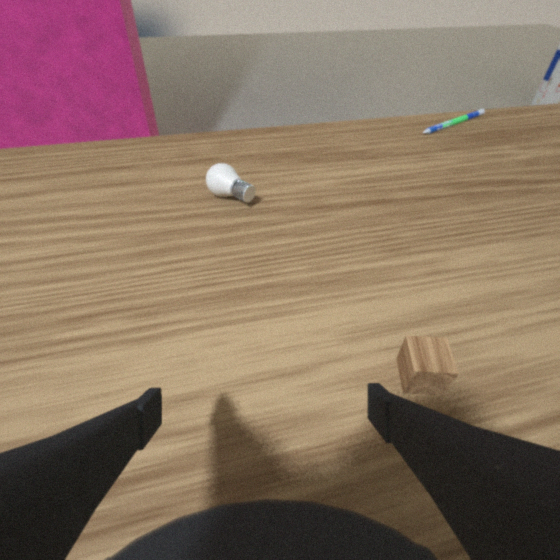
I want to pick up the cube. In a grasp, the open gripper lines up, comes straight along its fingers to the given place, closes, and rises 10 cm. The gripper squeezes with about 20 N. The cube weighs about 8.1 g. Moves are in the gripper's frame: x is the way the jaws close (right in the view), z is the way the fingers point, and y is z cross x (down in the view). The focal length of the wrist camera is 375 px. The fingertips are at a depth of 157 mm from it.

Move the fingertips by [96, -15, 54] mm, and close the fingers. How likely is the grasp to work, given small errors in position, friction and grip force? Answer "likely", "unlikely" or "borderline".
likely

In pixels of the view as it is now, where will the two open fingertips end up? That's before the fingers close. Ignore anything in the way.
[358, 344] and [505, 341]

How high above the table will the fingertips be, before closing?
24 mm

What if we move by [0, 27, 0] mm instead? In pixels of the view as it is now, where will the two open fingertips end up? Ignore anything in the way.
[162, 471] and [367, 465]
